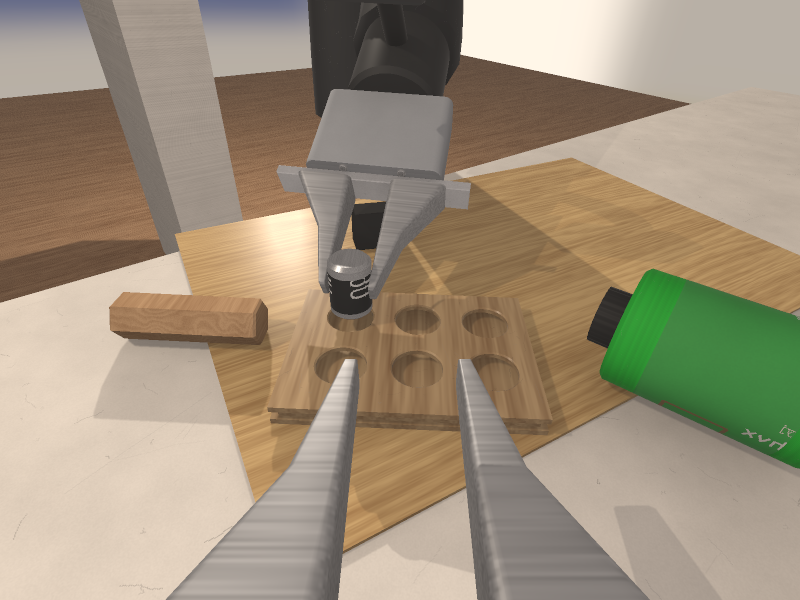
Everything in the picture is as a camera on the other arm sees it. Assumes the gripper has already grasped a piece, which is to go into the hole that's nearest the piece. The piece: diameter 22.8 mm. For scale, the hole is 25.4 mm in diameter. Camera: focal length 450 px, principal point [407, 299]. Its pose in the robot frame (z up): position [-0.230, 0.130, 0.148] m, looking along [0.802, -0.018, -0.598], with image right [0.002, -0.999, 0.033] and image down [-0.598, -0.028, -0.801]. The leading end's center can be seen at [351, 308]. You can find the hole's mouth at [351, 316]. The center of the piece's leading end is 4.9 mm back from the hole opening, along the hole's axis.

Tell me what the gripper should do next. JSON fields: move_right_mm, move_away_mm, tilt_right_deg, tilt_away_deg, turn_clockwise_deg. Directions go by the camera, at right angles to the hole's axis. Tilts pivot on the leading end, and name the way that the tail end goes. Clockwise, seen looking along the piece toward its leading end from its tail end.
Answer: {"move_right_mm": -0.6, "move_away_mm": -0.4, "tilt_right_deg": 0, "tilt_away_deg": 0, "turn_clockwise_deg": 0}
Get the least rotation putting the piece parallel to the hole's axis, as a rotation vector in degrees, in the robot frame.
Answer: [0, 0, 0]
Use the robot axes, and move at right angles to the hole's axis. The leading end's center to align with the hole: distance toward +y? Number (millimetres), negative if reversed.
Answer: 1
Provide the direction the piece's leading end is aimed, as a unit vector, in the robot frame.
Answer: [0.00, 0.00, -1.00]
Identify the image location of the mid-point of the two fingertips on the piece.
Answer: [347, 291]
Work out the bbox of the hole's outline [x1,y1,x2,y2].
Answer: [328, 302, 373, 331]
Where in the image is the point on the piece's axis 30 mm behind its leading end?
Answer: [349, 262]
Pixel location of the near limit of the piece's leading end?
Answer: [352, 319]
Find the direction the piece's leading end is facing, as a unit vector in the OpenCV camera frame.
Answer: [-0.03, 0.80, 0.60]
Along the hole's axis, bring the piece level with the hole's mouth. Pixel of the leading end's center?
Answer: [352, 315]
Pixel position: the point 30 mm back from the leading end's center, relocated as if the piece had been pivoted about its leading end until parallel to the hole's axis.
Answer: [349, 262]
